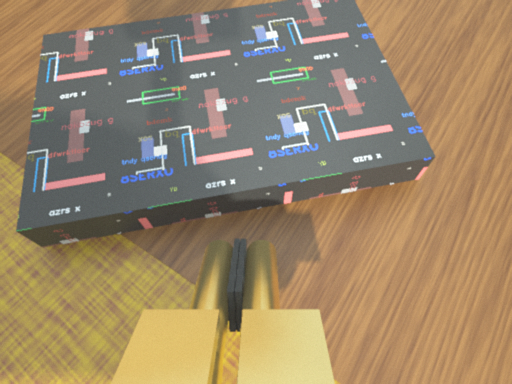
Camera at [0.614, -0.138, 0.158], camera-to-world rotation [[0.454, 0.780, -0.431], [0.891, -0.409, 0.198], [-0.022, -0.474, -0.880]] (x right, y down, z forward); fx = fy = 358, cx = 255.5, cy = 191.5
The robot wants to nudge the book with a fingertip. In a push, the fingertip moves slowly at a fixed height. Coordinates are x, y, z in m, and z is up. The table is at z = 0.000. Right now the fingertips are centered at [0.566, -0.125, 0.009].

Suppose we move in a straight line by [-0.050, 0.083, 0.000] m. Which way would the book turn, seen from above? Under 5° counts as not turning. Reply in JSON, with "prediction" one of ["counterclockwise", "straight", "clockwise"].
{"prediction": "counterclockwise"}

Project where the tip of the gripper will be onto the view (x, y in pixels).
[339, 107]

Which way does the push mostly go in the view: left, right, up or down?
up

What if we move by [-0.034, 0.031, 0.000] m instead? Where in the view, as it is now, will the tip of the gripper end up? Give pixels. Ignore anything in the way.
[268, 169]

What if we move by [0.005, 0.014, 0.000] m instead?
[275, 251]
